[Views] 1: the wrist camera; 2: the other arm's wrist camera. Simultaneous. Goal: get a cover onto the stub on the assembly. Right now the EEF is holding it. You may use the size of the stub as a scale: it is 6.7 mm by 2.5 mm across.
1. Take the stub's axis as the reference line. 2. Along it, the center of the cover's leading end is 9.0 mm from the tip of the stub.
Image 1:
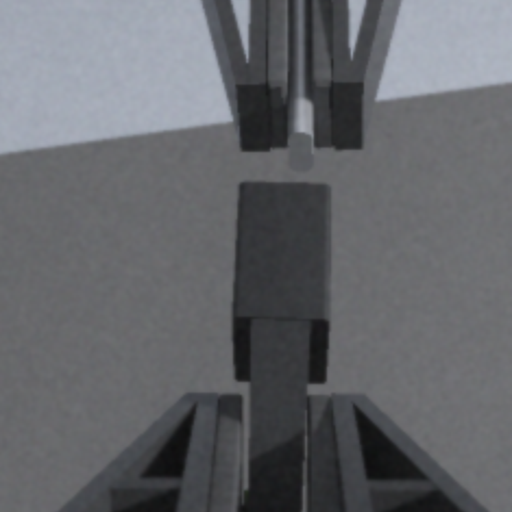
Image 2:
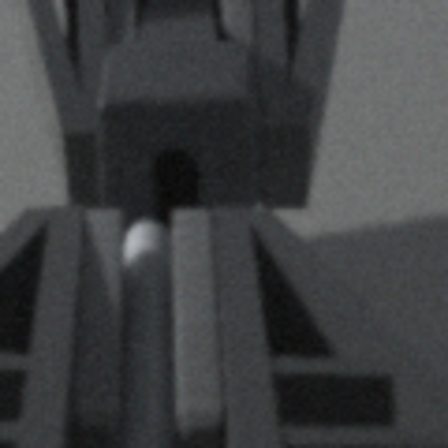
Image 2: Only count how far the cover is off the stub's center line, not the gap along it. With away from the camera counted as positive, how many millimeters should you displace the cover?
1 mm

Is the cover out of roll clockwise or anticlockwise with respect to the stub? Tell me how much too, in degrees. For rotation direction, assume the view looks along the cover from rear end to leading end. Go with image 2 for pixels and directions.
clockwise, 2°

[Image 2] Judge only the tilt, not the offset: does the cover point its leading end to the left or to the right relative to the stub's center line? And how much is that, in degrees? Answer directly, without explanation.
left, 1°

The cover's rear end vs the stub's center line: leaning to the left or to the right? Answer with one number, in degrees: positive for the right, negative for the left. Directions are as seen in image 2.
+1

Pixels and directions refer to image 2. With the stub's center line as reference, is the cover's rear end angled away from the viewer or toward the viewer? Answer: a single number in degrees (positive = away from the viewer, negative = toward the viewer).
+3

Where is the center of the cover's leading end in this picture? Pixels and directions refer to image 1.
(284, 217)

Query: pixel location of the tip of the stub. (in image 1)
(300, 152)

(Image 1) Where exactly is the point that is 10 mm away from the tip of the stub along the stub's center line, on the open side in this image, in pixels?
(301, 231)

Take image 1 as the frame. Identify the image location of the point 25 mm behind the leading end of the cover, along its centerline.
(277, 450)

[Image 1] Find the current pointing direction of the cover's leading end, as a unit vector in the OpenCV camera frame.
[0.04, -0.82, 0.57]

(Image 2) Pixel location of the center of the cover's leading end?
(175, 205)

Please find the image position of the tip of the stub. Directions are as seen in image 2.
(148, 279)

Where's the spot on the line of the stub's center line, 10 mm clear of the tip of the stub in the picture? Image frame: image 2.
(148, 218)

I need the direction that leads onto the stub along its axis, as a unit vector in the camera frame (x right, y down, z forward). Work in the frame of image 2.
[-0.07, 0.20, -0.98]

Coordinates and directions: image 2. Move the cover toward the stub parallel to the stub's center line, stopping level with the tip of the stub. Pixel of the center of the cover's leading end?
(177, 259)

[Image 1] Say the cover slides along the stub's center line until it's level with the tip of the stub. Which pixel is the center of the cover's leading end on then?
(285, 146)

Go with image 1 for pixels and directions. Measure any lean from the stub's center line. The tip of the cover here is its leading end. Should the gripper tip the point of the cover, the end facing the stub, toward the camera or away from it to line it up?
Away from it
